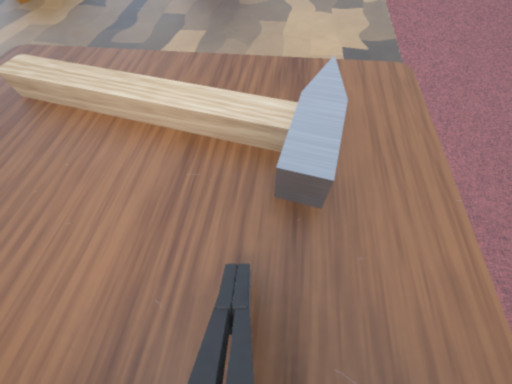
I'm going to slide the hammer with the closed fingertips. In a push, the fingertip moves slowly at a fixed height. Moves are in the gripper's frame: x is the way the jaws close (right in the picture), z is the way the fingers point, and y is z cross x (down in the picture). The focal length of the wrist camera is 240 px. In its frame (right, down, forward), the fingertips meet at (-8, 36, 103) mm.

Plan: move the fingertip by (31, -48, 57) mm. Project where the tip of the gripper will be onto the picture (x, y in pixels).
(295, 144)

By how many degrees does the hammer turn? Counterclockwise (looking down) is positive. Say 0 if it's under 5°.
12
